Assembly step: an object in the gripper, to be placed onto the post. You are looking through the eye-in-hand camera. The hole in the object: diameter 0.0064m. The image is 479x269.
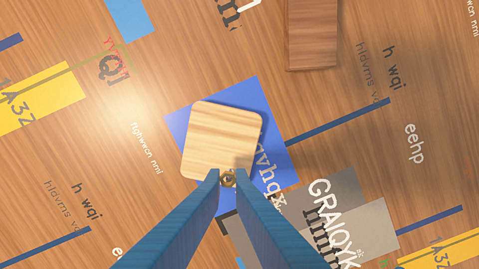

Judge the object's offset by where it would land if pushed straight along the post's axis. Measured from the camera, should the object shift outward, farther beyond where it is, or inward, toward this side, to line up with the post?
Outward
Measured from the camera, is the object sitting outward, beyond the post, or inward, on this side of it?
Inward
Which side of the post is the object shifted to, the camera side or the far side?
The camera side, 4.4 mm.
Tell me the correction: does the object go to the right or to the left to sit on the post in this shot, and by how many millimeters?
To the right, 1.5 millimeters
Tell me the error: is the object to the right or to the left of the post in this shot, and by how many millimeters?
To the left, 1.5 millimeters
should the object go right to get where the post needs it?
yes
